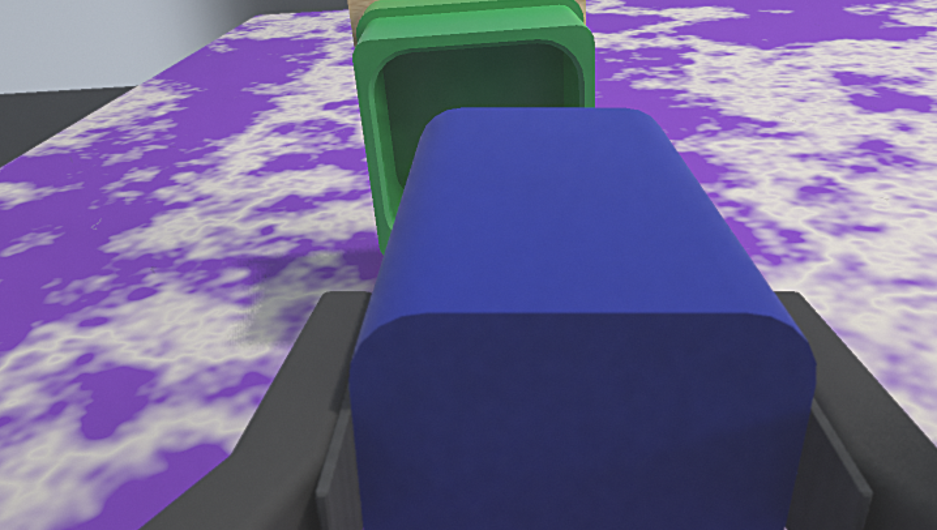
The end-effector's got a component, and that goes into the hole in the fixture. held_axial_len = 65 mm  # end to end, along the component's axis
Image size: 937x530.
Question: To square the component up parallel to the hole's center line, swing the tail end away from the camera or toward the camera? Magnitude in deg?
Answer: Away, 1.5°

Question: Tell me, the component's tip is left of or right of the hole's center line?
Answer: Right

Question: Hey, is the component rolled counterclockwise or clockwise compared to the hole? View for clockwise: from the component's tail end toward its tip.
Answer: Clockwise

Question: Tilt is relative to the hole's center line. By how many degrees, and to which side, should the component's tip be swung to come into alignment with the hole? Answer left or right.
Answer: 3.1 degrees, left

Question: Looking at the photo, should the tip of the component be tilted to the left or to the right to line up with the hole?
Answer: To the left.

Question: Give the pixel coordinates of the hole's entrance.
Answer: (481, 150)

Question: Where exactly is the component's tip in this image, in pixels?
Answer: (540, 224)

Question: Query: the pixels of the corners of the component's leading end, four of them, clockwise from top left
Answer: (416, 107), (670, 107), (648, 327), (426, 327)

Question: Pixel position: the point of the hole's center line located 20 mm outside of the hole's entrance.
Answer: (485, 183)

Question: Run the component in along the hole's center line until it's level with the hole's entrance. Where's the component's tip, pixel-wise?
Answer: (519, 147)

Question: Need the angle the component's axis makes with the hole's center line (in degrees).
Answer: 3.4°
